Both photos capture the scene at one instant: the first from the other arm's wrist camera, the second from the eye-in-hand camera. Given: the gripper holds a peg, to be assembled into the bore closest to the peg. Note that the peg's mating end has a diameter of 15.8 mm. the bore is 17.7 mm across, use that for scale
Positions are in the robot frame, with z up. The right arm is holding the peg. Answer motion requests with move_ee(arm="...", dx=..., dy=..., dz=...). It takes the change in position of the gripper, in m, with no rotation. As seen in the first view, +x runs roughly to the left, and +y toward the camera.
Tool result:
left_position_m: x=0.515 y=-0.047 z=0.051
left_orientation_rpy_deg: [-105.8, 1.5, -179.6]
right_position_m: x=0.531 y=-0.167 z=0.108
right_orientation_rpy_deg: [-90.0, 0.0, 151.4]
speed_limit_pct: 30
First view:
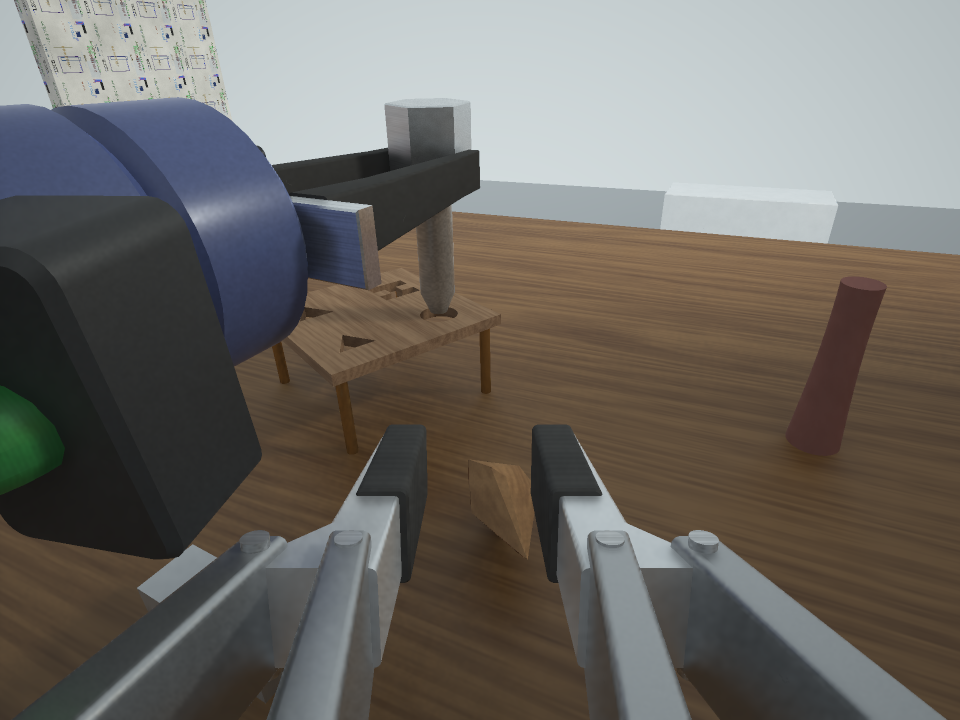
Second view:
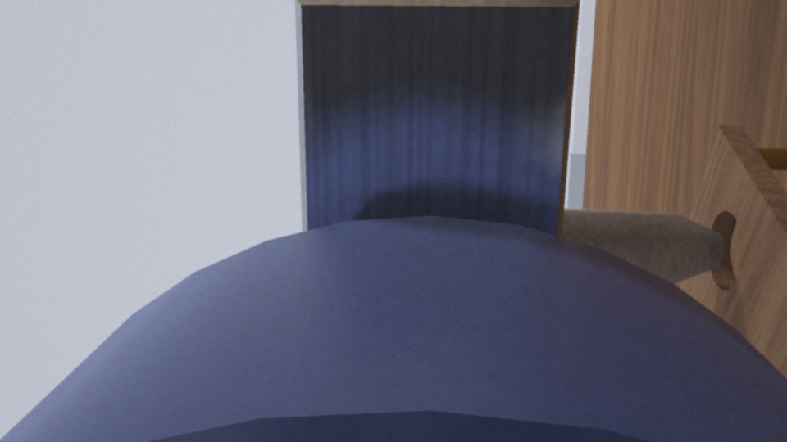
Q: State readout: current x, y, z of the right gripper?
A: x=0.531 y=-0.167 z=0.108

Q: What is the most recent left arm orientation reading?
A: [-105.8, 1.5, -179.6]

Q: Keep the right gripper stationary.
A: move_ee(arm="right", dx=0.000, dy=0.000, dz=0.000)

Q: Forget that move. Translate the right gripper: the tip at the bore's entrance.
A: move_ee(arm="right", dx=0.000, dy=0.000, dz=-0.002)
